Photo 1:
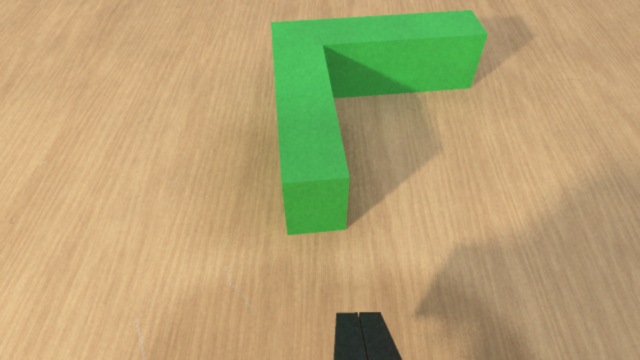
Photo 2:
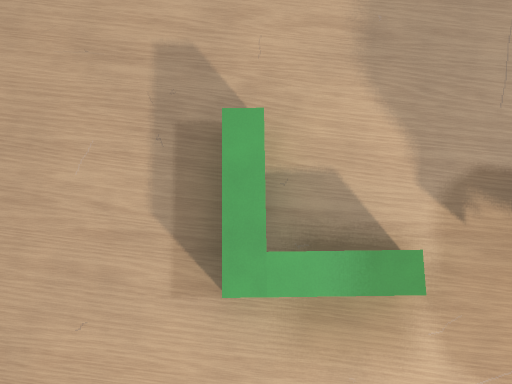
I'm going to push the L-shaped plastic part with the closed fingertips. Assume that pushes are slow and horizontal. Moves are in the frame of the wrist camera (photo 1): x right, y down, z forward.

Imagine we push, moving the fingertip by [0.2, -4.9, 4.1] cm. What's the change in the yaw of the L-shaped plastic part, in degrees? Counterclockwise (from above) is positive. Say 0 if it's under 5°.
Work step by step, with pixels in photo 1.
The push goes from [358, 342] to [354, 159].
In photo 1, it goes mostly up.
The center of mass is at [347, 86]. Projected to the push's height, it's at [348, 69].
The push's line passes through the center of mass.
Pushing up, through the center of mass, slides it with almost no turn.
Answer: 0

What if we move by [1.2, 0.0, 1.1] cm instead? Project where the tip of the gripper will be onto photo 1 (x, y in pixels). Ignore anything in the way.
[396, 327]
